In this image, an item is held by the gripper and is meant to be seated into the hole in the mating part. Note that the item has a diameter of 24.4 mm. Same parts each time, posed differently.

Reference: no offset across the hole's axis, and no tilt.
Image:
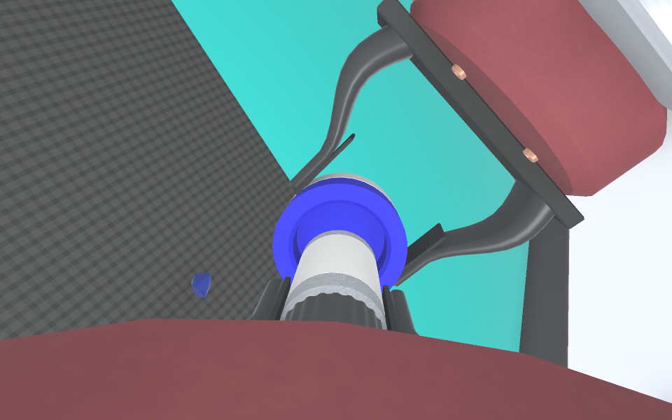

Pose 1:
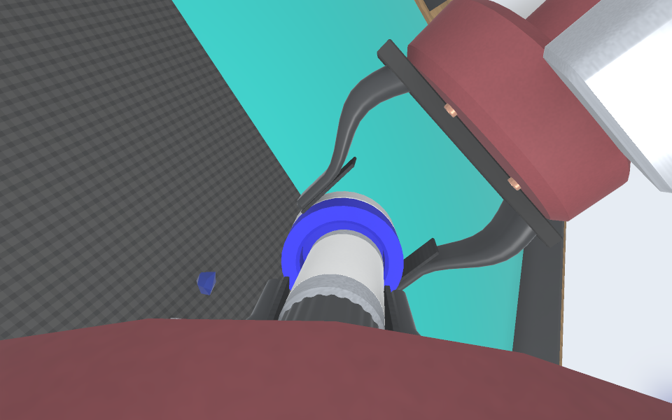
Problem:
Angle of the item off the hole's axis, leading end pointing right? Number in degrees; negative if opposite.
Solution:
+5
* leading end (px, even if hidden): [345, 262]
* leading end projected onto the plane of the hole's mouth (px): [346, 237]
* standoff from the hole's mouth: 22 mm

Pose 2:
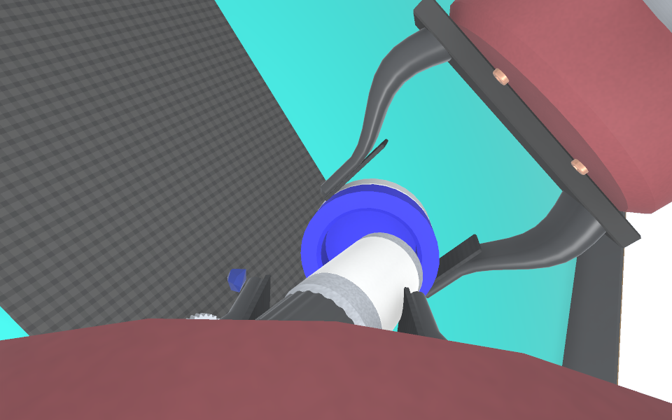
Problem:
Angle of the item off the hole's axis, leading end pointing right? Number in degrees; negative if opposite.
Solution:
+22
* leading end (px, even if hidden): [387, 266]
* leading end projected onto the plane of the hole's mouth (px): [387, 253]
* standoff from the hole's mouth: 11 mm

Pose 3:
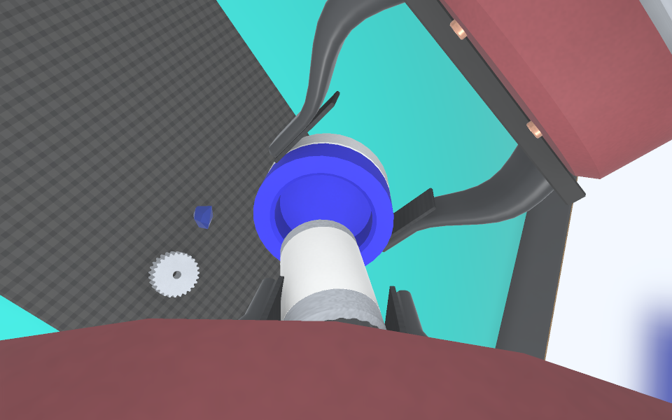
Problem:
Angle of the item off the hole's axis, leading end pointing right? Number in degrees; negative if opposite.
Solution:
-12
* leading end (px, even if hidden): [318, 248]
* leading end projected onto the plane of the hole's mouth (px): [322, 228]
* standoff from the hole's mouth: 12 mm

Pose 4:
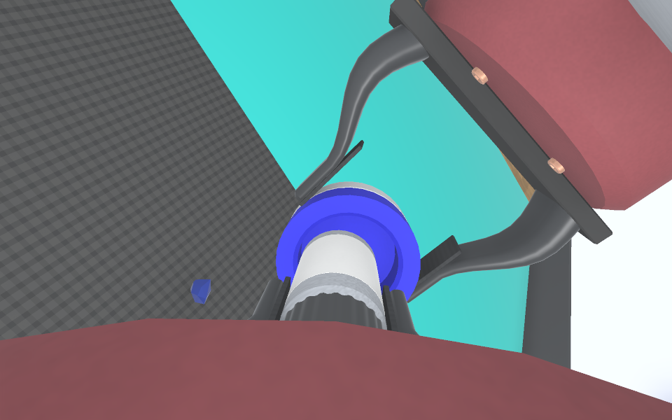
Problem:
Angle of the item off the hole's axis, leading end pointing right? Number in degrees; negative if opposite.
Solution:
0
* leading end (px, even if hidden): [338, 263]
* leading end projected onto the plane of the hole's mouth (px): [338, 260]
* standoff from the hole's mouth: 3 mm

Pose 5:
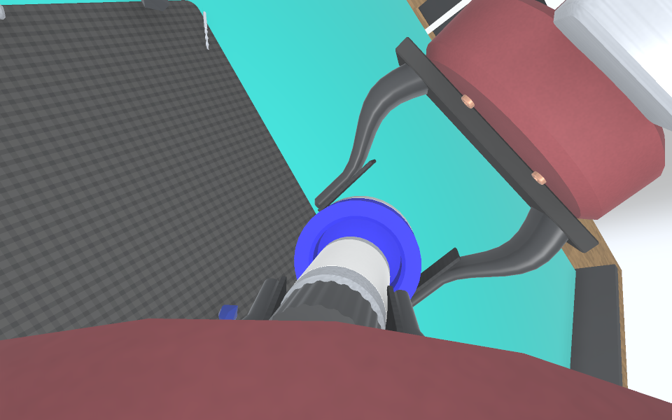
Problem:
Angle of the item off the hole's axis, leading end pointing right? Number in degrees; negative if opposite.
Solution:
+1
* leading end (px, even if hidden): [352, 271]
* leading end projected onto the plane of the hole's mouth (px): [357, 257]
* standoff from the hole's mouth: 18 mm

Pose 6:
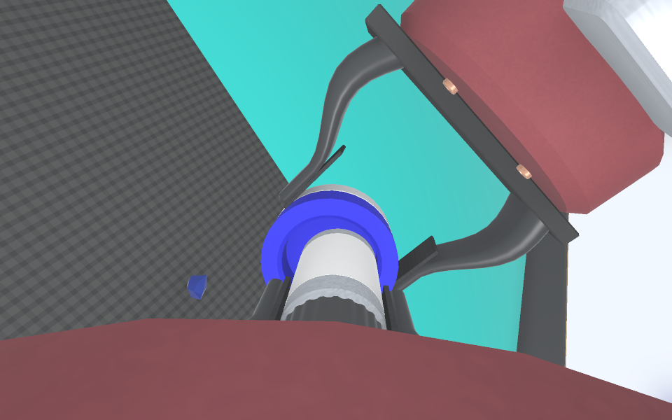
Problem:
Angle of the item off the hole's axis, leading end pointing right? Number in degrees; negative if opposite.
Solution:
0
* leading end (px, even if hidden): [338, 261]
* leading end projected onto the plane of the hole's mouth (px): [338, 252]
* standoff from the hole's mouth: 7 mm

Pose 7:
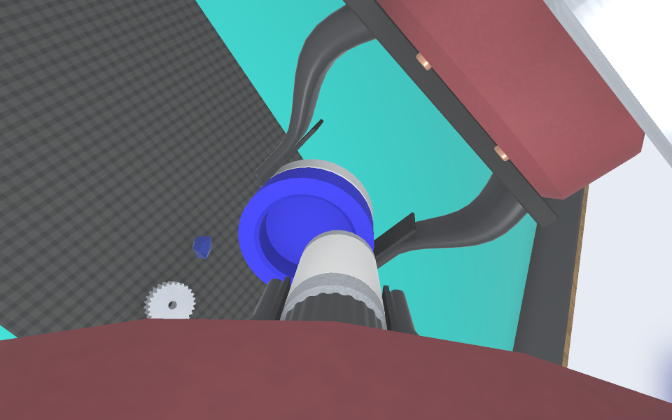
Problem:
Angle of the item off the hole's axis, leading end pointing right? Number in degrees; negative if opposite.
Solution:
0
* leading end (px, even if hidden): [338, 263]
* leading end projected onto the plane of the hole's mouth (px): [340, 247]
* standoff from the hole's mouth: 10 mm
